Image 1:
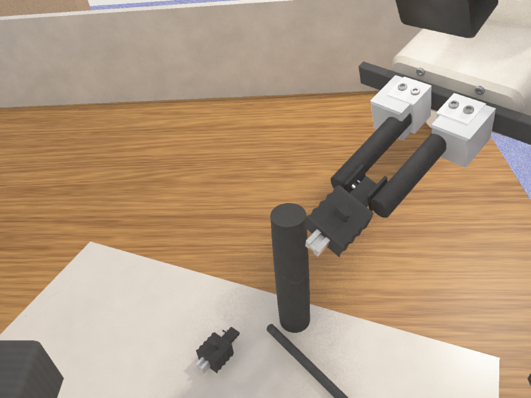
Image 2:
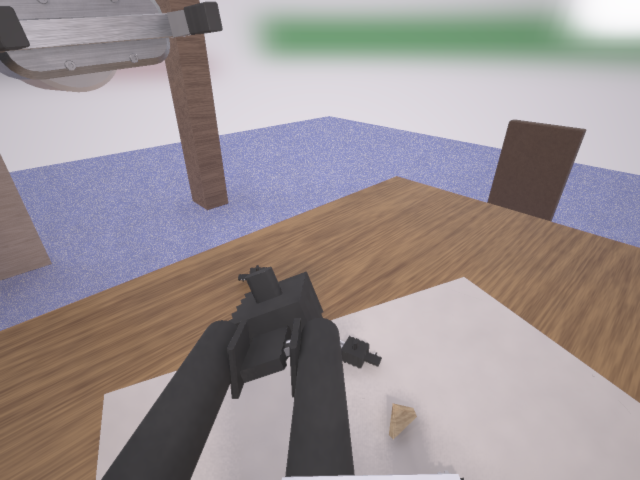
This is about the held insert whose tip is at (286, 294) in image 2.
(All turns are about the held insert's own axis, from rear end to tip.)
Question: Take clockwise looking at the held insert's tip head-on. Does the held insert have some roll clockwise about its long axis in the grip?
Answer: yes

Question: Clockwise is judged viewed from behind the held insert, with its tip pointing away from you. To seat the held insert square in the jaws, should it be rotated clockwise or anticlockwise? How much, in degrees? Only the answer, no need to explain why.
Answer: clockwise, 20°

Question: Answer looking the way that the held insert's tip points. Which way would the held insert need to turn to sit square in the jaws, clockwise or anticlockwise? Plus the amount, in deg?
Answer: clockwise, 20°
